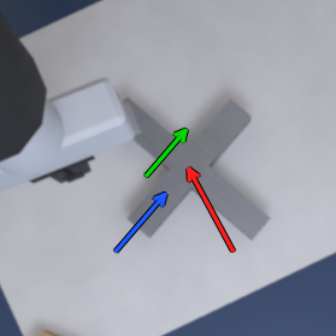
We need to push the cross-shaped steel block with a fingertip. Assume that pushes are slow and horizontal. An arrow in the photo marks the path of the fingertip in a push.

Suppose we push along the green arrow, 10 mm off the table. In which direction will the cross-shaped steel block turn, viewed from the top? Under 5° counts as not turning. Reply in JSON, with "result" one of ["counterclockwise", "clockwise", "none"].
{"result": "clockwise"}
